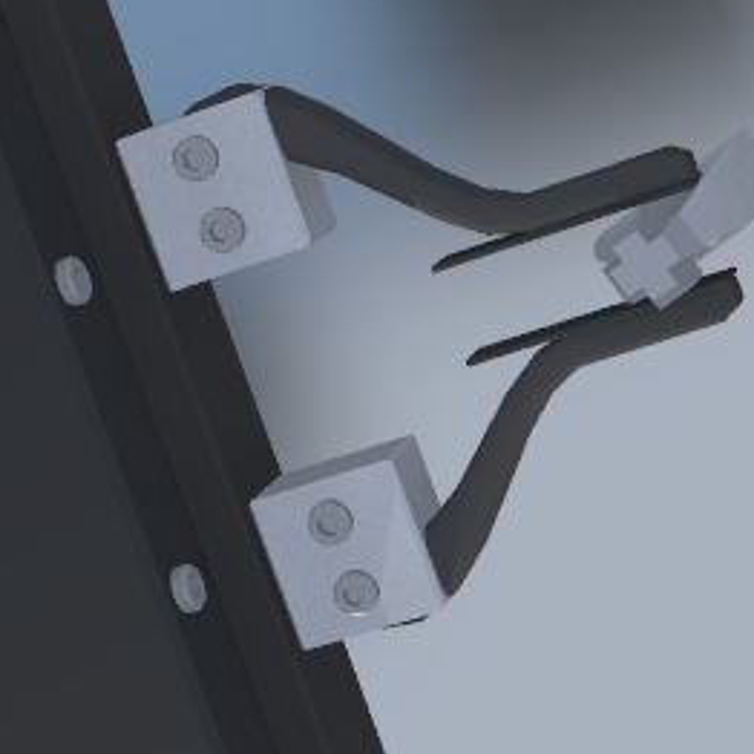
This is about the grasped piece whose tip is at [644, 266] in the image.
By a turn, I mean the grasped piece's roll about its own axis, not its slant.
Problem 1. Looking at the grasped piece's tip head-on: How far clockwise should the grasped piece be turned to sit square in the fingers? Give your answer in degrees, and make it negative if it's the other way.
18
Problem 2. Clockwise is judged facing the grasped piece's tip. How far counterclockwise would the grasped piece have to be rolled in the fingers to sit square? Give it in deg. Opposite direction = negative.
-18
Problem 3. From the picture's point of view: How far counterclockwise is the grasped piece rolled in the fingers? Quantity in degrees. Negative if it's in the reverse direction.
18
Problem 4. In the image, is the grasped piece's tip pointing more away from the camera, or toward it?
toward
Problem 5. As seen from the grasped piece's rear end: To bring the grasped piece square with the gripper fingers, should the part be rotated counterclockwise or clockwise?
counterclockwise
